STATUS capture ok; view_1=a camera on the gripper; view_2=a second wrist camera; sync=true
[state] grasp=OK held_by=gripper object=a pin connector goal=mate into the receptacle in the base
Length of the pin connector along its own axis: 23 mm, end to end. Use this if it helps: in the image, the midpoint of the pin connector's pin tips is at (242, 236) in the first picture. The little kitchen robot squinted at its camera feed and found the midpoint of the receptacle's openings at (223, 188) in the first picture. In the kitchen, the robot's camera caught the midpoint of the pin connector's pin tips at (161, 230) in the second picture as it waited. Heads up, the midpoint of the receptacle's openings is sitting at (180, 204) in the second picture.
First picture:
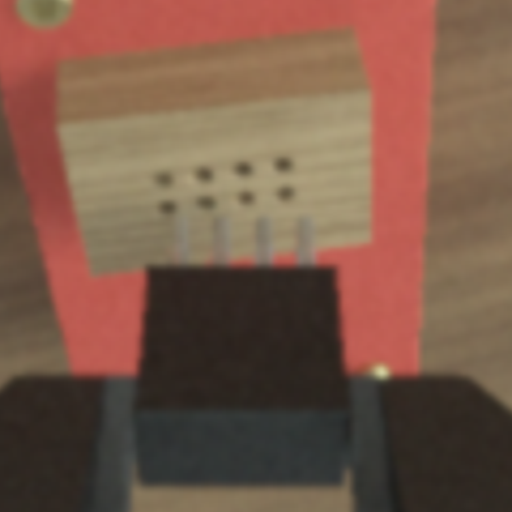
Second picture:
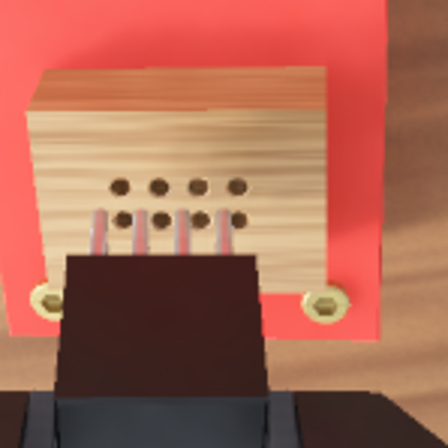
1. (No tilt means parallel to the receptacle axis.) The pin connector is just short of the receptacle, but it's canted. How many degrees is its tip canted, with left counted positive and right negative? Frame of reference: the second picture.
+7°
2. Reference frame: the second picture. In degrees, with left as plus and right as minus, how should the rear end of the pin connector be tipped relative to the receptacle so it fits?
+7°
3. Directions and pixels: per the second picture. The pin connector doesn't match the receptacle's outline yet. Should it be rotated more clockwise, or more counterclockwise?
It should be rotated more counterclockwise.
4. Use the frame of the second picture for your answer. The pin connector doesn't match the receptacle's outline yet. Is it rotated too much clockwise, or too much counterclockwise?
It's rotated too much clockwise.
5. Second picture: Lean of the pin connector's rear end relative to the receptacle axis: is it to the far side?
Yes
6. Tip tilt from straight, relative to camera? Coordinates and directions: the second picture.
6° toward the camera.
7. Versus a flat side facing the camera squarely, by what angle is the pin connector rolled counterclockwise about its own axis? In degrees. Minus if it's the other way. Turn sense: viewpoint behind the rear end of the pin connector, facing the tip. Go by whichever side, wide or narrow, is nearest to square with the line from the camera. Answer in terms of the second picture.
0
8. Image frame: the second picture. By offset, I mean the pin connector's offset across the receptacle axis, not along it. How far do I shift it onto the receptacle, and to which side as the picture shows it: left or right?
1.2 mm to the right
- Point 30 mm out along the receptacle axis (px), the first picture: (263, 488)
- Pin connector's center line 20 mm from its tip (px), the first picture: (241, 418)
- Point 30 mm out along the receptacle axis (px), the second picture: (139, 433)
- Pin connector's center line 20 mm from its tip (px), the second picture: (161, 405)
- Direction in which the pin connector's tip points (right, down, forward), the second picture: [-0.01, -0.58, 0.81]
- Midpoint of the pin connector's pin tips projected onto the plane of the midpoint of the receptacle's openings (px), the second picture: (168, 198)
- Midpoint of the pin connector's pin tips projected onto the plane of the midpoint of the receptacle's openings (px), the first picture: (235, 192)
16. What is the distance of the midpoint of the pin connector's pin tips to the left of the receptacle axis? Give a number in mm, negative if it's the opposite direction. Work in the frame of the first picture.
-1.0
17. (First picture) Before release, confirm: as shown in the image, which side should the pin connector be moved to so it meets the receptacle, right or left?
Left
